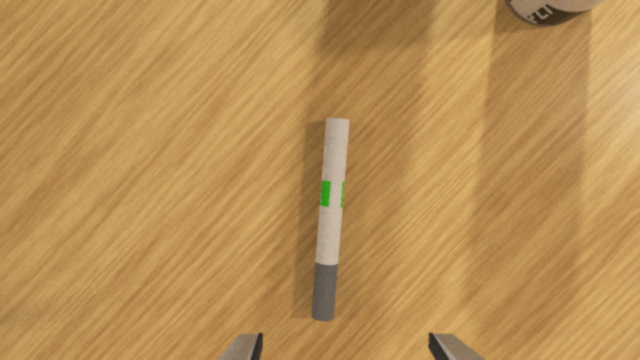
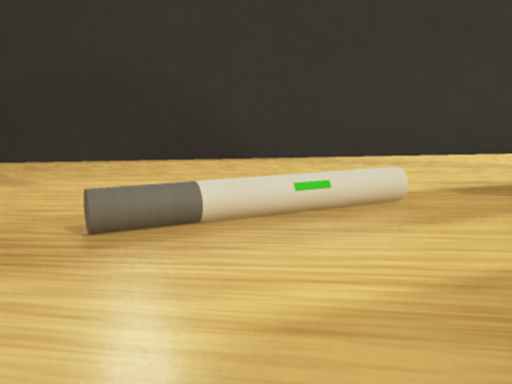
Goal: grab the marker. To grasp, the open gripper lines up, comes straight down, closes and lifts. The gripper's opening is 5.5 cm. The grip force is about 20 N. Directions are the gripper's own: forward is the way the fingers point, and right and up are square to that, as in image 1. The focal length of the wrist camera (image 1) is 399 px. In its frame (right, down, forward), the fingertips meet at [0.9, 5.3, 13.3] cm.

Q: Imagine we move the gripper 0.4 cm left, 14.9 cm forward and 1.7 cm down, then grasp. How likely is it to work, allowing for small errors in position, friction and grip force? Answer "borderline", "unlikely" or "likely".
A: likely
